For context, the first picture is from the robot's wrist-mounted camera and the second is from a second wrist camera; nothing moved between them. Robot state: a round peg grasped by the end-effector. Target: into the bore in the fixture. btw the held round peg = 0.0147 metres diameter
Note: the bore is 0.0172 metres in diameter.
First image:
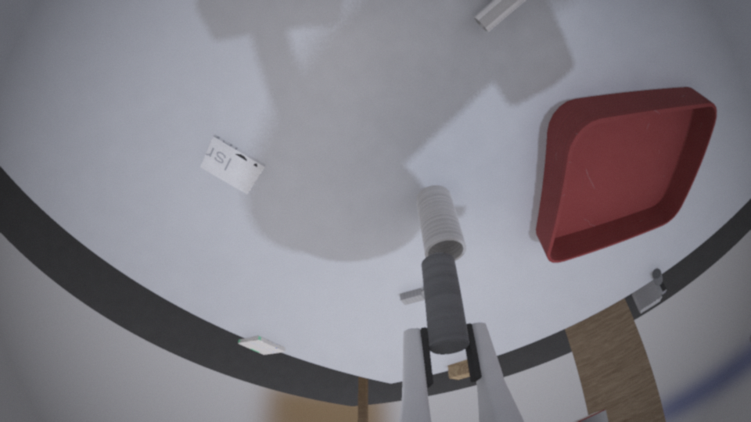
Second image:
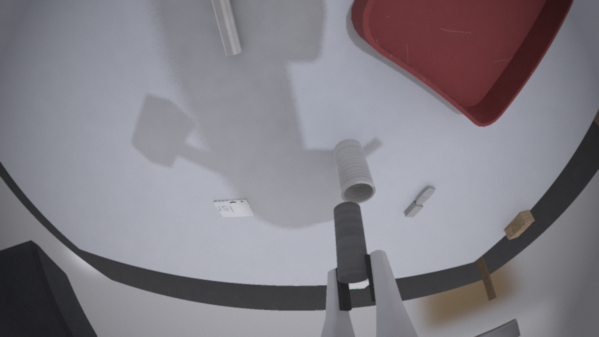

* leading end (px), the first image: (437, 261)
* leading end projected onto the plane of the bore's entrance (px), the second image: (344, 195)
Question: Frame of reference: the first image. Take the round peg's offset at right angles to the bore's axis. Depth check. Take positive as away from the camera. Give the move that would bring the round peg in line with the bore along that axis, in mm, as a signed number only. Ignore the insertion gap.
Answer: +6.9
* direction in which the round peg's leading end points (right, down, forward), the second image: [0.03, -0.70, 0.71]
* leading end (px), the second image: (346, 208)
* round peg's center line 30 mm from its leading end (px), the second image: (352, 260)
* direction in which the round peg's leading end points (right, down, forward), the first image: [0.03, -0.67, 0.74]
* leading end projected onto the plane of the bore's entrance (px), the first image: (434, 245)
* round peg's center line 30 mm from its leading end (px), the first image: (446, 324)
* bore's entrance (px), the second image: (358, 193)
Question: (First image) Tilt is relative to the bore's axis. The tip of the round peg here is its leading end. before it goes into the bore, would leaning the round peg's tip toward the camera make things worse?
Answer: no
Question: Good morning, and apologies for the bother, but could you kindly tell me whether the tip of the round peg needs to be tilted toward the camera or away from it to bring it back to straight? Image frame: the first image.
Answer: Toward
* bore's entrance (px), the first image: (445, 251)
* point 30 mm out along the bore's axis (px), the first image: (457, 308)
